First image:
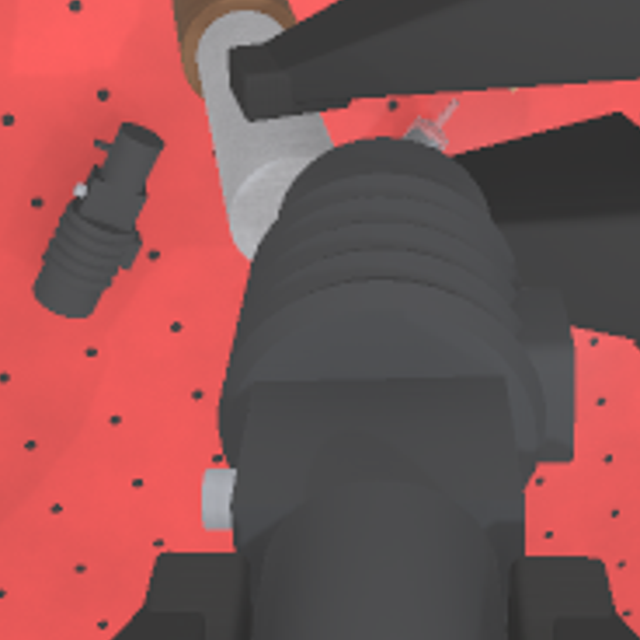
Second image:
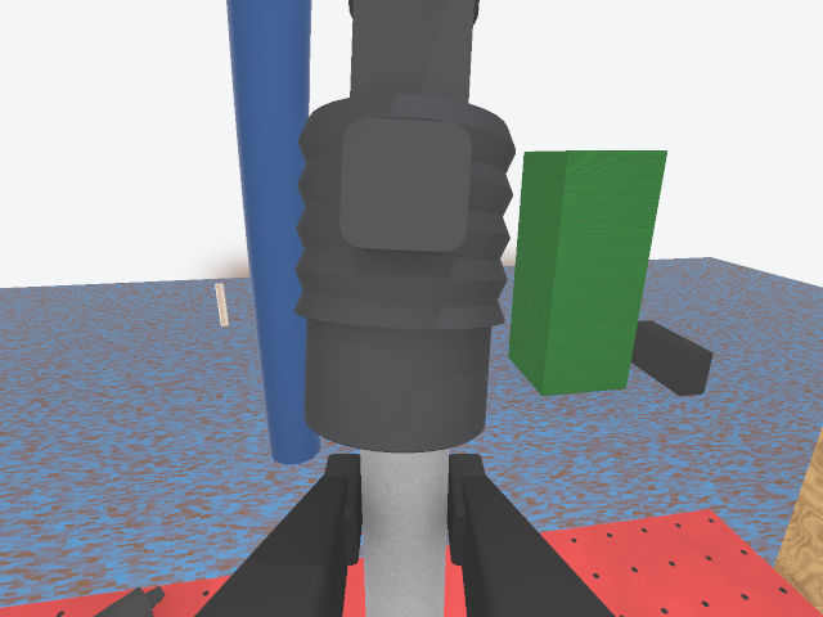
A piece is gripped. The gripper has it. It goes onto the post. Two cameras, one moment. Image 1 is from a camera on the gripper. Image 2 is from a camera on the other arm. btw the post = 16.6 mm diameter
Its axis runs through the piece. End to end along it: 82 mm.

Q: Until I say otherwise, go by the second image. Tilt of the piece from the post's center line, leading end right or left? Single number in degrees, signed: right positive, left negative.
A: -2.8

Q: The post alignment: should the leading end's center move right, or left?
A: Right

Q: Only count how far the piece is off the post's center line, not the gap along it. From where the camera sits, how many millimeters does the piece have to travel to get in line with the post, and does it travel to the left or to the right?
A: 1.6 mm, to the right

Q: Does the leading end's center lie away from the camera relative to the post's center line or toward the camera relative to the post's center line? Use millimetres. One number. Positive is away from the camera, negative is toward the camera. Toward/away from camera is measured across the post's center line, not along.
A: -10.7

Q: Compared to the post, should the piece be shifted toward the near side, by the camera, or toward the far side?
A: Toward the far side, 10.7 mm.

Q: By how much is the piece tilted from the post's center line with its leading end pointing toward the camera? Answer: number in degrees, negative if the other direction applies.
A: +12.4

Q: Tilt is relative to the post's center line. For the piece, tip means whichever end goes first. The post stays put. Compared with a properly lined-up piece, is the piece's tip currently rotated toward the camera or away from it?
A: The tip is rotated 12.4° toward the camera.

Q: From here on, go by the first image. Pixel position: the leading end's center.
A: [384, 236]

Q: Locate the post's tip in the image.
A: [293, 215]

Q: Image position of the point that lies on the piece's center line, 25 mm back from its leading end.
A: [382, 342]

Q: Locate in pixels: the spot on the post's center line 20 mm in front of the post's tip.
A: [318, 297]

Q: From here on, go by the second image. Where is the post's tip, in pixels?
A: [404, 411]

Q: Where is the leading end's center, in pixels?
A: [395, 415]

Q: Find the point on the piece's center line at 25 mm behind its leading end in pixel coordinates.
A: [402, 253]

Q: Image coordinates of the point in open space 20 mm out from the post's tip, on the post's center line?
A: [404, 306]

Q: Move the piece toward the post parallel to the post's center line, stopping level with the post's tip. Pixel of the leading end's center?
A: [395, 447]

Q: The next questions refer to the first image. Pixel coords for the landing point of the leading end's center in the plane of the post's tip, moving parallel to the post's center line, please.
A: [374, 215]

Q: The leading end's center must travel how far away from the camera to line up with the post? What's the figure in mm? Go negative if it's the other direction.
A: -4.3

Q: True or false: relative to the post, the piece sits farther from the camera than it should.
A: True
